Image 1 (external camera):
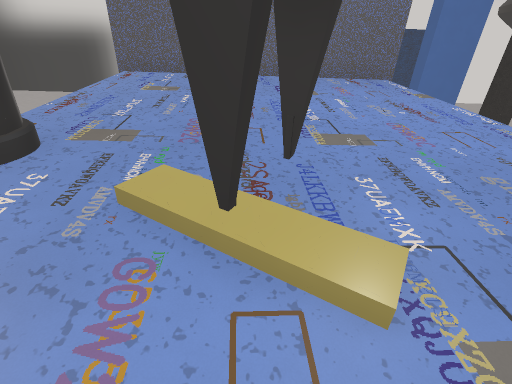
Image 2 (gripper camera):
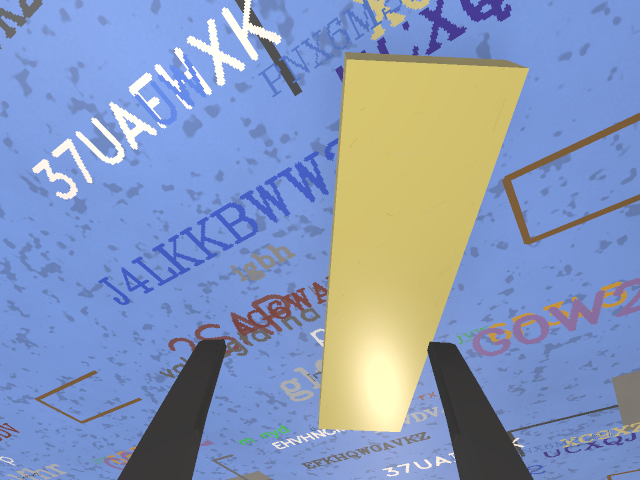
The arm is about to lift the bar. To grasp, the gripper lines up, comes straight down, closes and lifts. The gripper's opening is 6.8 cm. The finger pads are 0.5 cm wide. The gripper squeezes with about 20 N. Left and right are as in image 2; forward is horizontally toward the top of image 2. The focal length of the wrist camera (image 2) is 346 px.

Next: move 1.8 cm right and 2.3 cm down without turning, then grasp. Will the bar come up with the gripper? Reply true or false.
true
